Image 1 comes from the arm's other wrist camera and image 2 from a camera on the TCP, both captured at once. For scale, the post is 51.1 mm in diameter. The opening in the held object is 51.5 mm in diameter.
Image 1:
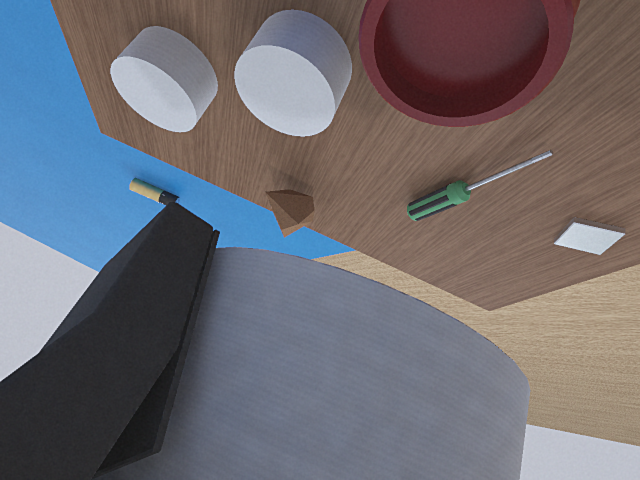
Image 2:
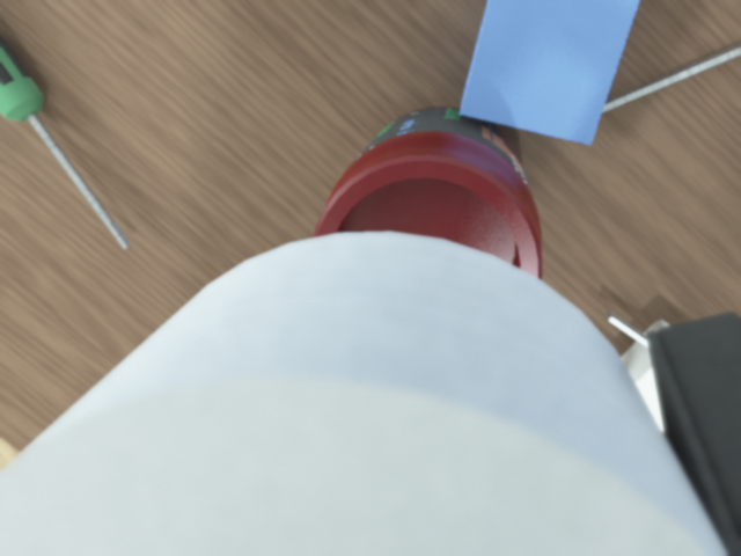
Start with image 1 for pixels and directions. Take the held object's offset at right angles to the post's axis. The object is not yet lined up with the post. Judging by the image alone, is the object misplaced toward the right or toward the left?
Toward the left
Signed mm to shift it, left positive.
-4.8 mm
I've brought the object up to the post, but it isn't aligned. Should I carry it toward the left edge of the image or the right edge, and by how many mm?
The right edge, 4.8 mm
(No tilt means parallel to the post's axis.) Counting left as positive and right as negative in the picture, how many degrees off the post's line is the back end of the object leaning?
2.1°
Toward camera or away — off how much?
1.1 mm away from the camera.
